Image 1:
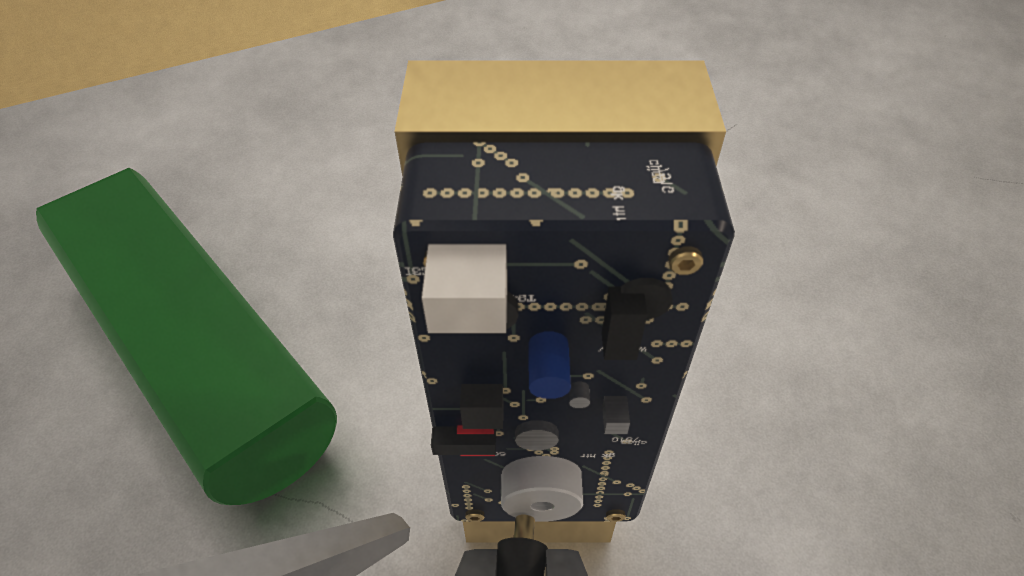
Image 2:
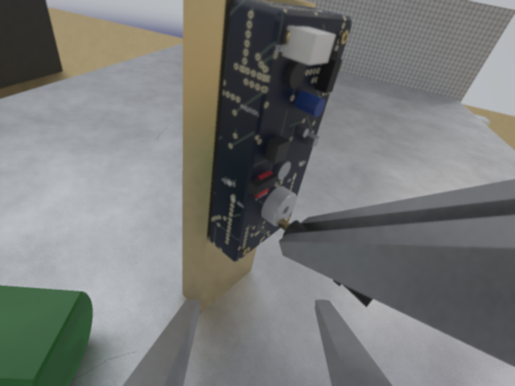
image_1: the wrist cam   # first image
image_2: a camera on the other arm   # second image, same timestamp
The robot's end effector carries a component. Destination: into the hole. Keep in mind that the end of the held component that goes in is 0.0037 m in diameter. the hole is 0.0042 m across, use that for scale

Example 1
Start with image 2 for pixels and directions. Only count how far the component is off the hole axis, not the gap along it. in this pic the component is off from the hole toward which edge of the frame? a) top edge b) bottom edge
b
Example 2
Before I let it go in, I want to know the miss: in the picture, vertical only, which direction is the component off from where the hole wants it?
Down
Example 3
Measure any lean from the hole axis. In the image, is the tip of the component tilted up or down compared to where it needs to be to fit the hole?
up
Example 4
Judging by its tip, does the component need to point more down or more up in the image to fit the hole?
down
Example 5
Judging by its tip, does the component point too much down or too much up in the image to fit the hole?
up
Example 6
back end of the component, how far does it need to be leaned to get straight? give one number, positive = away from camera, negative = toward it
+4°
